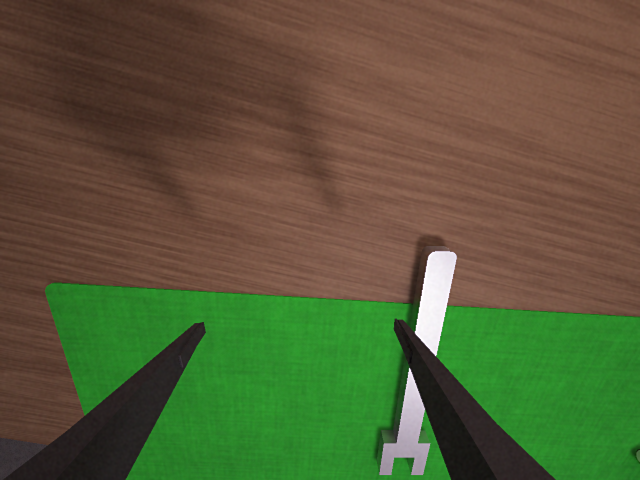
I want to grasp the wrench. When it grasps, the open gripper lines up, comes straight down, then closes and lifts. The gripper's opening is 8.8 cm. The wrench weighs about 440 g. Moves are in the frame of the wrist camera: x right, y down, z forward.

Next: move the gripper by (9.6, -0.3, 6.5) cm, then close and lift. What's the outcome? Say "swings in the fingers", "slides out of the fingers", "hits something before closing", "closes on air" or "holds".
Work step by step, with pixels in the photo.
Open fingertips: (377, 290) and (498, 288)
Their height above the table: 0.5 cm
Way in: clear.
The fingers overlap it by 0.6 cm from their tips.
Width at the pads: 1.8 cm
Once gripped, the pads press on it head-on.
Weight: about 440 g
Center of mass: (414, 387), 9.3 cm horizontally from the middle of where it's gripped
That's more twist than the pads can resist.
Answer: swings in the fingers

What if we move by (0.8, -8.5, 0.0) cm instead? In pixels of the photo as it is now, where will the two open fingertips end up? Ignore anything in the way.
(223, 144) and (411, 141)

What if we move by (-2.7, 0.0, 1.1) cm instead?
(161, 319) and (333, 316)

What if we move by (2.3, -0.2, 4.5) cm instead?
(272, 299) and (407, 296)

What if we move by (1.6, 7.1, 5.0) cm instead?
(264, 406) and (395, 403)
